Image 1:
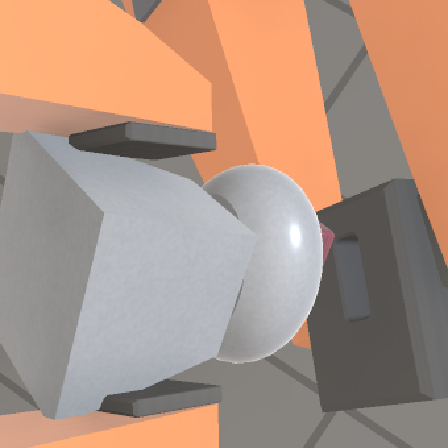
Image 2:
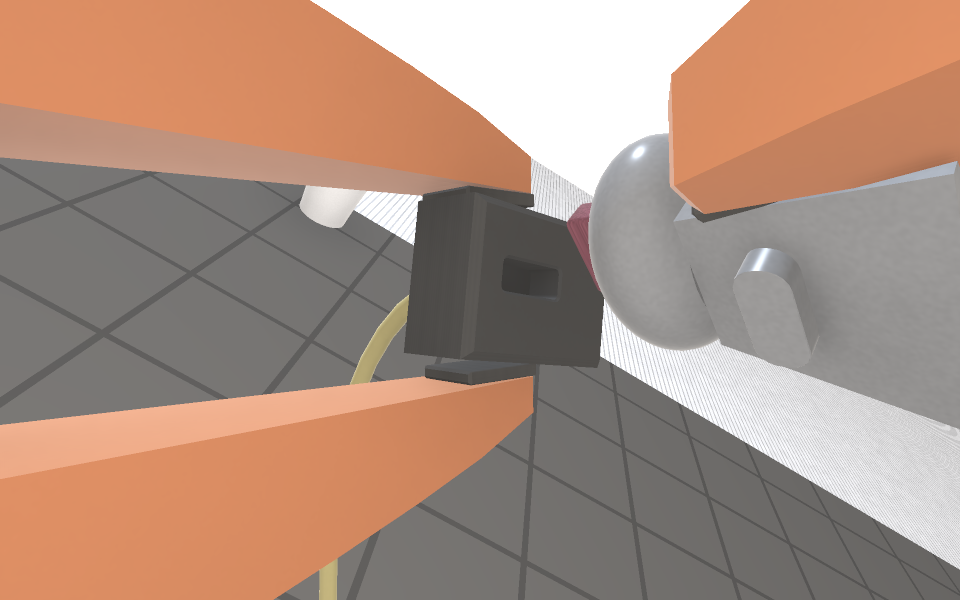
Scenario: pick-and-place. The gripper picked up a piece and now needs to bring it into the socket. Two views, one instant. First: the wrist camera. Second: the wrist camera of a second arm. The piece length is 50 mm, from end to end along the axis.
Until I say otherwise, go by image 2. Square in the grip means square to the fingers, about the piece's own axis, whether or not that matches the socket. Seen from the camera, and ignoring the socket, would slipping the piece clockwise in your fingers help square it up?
No
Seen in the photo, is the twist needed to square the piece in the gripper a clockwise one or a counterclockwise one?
It's a counterclockwise twist.
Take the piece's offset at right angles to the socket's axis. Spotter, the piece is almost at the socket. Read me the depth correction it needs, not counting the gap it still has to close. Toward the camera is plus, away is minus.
-1 mm
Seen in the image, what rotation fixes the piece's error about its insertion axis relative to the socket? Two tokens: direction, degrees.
anticlockwise 42.8
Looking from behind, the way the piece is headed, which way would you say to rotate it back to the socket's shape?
Counterclockwise.
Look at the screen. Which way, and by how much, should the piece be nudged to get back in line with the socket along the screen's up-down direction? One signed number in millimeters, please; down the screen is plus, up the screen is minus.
+5 mm
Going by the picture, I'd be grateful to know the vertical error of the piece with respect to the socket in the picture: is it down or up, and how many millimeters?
Up, 5 mm
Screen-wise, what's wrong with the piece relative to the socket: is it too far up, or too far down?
It's too far up on the screen.
